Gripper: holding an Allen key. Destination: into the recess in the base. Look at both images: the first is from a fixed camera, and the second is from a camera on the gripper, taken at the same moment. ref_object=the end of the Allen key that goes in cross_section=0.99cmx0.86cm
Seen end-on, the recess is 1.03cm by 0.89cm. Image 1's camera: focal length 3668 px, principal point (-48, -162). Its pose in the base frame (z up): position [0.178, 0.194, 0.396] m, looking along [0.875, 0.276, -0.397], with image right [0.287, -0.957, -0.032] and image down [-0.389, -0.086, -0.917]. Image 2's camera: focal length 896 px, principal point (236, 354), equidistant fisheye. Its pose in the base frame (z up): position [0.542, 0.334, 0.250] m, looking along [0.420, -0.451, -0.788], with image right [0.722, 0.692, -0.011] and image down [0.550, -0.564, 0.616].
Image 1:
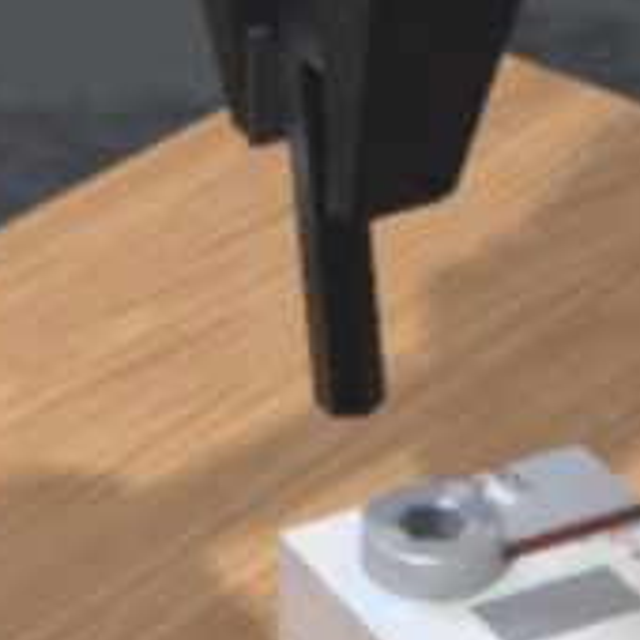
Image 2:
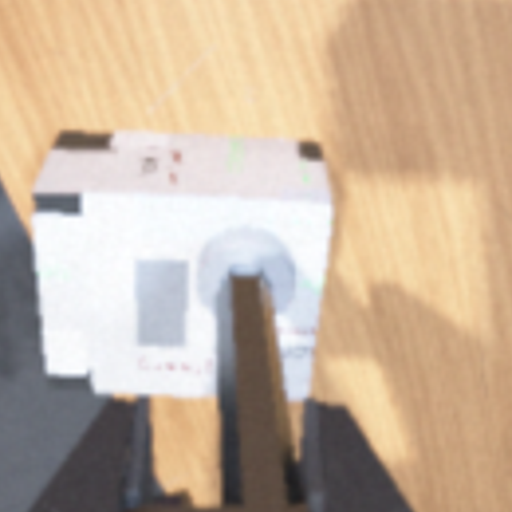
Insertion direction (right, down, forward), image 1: [0.03, 0.92, 0.40]
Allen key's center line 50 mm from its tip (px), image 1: (319, 77)
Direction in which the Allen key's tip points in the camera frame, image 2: [-0.04, -0.55, 0.83]
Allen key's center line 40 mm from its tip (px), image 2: (256, 448)
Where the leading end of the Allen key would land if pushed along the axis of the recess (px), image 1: (348, 550)
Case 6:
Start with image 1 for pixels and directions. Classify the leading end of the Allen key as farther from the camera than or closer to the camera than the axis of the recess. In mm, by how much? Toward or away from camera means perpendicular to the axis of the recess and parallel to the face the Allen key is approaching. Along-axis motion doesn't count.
Closer, 8.1 mm
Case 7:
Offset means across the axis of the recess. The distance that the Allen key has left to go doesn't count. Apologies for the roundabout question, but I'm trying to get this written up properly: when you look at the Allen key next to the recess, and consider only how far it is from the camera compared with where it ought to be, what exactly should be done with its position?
Move it farther from the camera
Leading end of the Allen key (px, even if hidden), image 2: (243, 294)
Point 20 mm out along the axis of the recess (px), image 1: (435, 398)
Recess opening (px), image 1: (432, 520)
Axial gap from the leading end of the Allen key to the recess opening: 23.6 mm
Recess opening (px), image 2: (245, 286)
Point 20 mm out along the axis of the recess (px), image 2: (245, 348)
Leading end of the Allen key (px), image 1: (350, 404)
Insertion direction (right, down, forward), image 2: [0.01, -0.62, 0.79]
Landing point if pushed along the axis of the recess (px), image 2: (244, 224)
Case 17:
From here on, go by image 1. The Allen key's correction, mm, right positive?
11.4 mm
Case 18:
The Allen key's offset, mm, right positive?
-11.4 mm
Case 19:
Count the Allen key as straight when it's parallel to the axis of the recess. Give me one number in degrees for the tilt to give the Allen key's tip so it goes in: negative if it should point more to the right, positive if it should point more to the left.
+5.2°
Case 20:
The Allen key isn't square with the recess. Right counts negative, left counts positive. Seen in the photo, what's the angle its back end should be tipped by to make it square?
-5.2°
